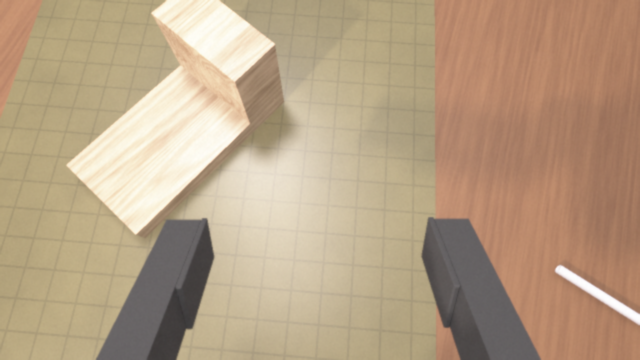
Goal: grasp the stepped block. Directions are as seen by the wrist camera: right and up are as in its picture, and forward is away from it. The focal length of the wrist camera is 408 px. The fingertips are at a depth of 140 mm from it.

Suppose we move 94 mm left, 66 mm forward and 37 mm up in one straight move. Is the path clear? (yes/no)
yes
